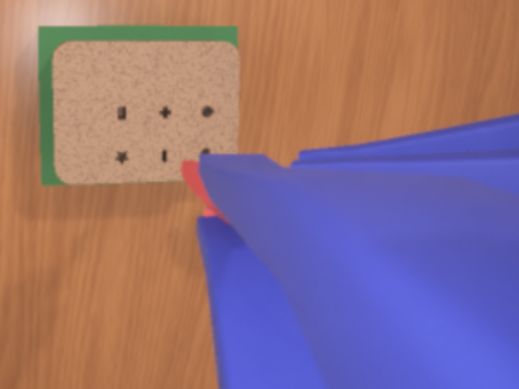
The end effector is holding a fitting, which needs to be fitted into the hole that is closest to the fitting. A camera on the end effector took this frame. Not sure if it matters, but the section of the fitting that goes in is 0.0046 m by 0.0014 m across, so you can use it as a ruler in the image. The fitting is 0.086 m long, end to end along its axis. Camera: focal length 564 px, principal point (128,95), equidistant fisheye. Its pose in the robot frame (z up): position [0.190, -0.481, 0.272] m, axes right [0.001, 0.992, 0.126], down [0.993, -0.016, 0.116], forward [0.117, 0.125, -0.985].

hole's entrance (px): (164,155)
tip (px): (183,166)
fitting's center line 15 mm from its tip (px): (191,172)
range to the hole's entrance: 22.7 cm
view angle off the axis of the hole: 17°
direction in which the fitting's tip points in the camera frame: [-0.09, -0.02, 1.00]
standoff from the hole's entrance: 28.7 mm
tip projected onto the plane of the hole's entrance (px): (167,149)
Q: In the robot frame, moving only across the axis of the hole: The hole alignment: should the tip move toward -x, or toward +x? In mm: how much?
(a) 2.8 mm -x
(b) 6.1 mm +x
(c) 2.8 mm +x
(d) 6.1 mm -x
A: c
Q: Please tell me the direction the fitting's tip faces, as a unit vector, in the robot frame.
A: [0.10, 0.03, -0.99]
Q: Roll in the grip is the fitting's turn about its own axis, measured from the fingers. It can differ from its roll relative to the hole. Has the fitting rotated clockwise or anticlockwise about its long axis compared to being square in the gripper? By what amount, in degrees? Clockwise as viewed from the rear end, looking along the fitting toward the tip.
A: Hard to tell from this view: probably between 36° clockwise and 0°. A closer look or another angle would help.
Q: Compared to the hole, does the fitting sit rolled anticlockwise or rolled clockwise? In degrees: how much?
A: Hard to tell from this view: somewhere between 20° clockwise and 17° anticlockwise. A closer look or another angle would help.
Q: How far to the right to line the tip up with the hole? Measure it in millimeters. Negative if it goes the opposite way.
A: -1.1
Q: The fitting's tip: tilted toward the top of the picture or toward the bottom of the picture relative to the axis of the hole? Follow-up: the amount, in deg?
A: 6° down
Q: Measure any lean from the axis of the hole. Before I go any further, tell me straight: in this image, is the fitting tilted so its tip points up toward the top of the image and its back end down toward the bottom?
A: No
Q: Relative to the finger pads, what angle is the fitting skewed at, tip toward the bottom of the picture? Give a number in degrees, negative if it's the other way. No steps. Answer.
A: 6
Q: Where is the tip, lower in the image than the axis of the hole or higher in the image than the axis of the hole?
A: higher
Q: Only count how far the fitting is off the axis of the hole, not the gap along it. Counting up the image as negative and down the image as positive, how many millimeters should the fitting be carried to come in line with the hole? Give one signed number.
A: +2.8 mm
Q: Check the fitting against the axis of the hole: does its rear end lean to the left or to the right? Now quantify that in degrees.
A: 2° left
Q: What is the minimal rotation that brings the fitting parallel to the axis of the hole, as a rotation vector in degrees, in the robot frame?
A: [-2, 6, 0]
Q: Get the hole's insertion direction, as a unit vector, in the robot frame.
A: [0.00, 0.00, -1.00]
